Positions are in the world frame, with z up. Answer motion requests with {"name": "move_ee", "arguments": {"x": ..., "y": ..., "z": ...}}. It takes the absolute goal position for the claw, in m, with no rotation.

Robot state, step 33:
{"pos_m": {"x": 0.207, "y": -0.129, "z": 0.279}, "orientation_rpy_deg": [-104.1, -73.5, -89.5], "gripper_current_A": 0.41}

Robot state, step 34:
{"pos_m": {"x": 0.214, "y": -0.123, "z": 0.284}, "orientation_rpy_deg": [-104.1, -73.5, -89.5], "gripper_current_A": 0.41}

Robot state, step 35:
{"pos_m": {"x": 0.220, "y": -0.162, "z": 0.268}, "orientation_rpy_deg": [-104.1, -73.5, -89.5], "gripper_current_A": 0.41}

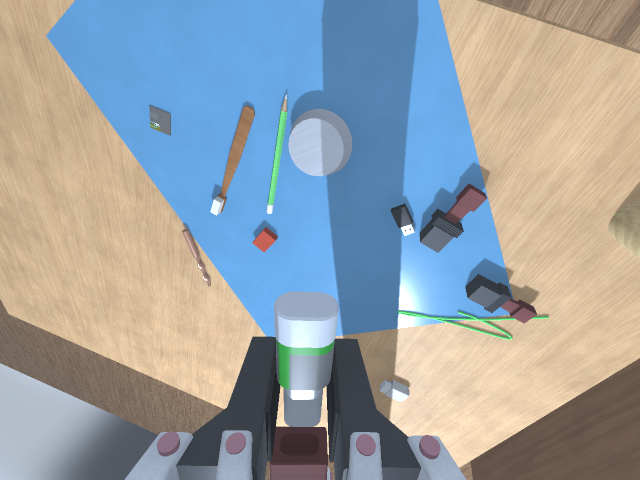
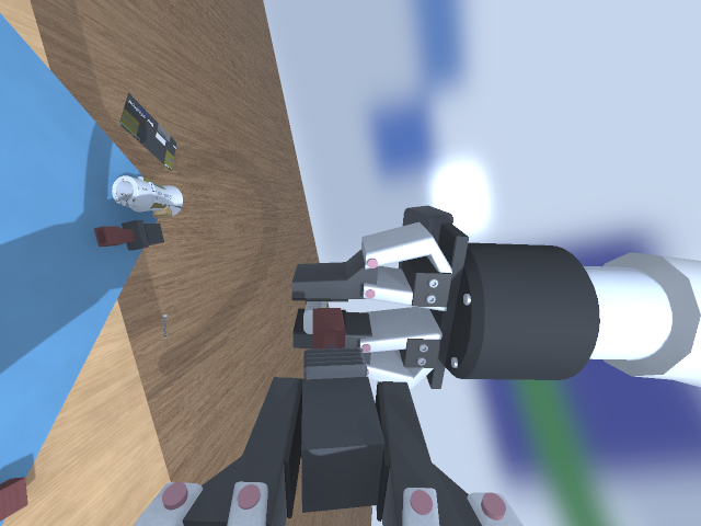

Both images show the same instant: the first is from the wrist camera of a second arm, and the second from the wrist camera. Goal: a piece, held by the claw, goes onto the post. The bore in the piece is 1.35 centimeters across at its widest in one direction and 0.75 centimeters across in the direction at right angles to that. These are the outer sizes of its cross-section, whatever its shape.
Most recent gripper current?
0.41 A

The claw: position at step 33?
{"x": 0.207, "y": -0.129, "z": 0.279}
